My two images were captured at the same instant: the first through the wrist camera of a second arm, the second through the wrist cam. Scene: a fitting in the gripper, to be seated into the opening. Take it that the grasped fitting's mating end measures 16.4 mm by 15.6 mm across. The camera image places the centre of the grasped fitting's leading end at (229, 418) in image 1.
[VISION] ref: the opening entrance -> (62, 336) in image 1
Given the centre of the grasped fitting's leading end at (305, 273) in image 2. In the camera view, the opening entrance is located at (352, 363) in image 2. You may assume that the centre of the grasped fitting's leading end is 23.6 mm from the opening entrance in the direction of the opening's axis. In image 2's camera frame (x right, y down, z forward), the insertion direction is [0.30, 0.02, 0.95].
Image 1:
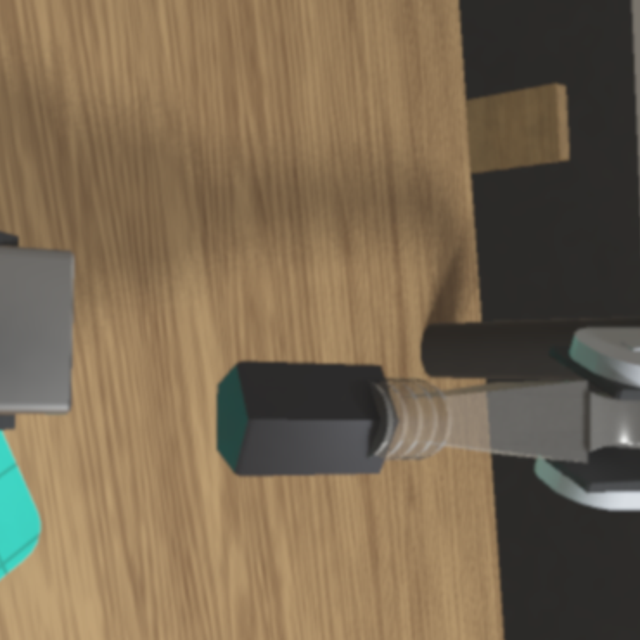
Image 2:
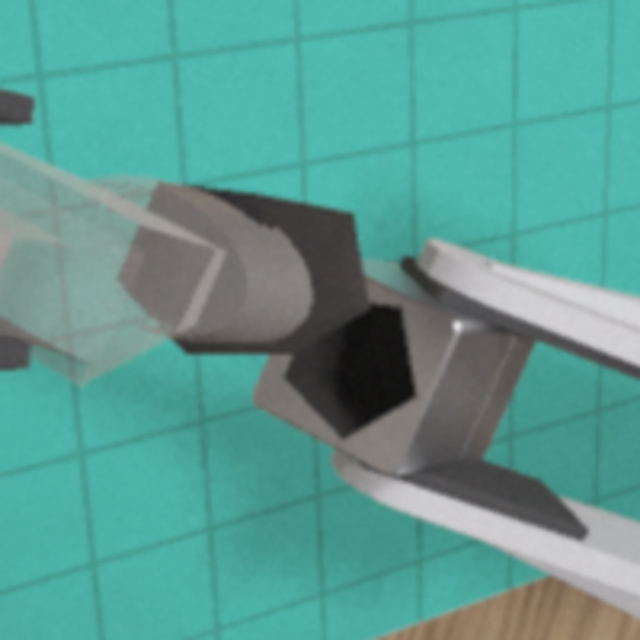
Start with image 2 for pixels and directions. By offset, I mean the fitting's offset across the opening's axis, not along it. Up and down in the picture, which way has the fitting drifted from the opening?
Up

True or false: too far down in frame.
False

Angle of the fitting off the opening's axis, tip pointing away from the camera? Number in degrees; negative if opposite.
0

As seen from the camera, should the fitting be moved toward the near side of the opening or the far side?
far
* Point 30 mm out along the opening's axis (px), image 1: (271, 344)
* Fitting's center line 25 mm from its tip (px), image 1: (385, 418)
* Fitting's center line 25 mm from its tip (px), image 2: (184, 260)
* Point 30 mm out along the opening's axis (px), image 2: (231, 364)
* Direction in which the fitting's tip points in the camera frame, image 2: [0.30, 0.02, 0.95]
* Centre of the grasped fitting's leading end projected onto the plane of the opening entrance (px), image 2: (392, 282)
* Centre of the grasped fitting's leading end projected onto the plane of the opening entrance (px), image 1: (61, 417)
